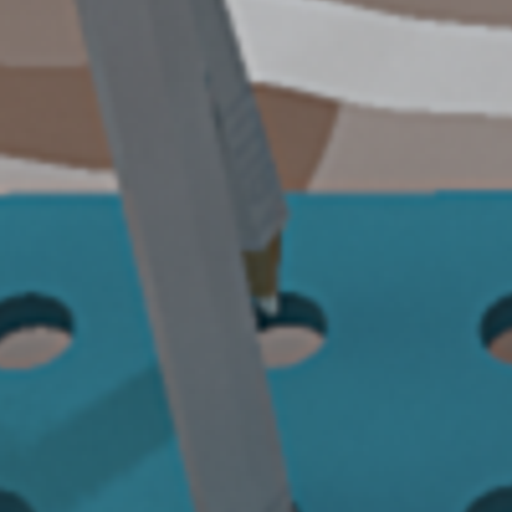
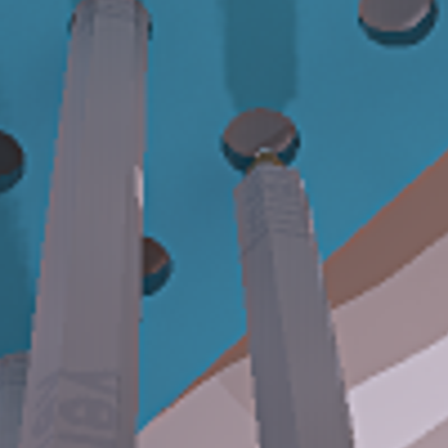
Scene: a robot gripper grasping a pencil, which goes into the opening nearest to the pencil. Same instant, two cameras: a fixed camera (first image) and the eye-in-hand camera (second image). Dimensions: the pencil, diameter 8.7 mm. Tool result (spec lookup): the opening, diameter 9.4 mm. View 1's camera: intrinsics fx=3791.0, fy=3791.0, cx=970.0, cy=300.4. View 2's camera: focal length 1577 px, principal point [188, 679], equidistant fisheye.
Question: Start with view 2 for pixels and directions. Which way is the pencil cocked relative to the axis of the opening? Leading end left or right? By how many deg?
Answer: Left, 1 degree
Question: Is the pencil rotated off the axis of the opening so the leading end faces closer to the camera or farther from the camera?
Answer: Farther
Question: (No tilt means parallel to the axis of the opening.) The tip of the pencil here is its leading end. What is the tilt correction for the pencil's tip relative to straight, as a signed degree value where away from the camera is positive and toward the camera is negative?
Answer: -4°
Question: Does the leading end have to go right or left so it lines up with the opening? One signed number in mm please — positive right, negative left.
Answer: 0
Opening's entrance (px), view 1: [276, 329]
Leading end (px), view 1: [271, 311]
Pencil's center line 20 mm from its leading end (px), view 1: [226, 169]
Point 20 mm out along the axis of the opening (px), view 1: [247, 180]
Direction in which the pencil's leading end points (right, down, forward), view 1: [0.05, 0.63, 0.78]
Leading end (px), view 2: [264, 150]
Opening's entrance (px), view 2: [260, 142]
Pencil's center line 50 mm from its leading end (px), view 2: [295, 358]
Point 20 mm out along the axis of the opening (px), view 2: [269, 223]
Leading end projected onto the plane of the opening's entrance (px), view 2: [263, 142]
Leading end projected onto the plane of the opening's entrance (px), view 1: [274, 327]
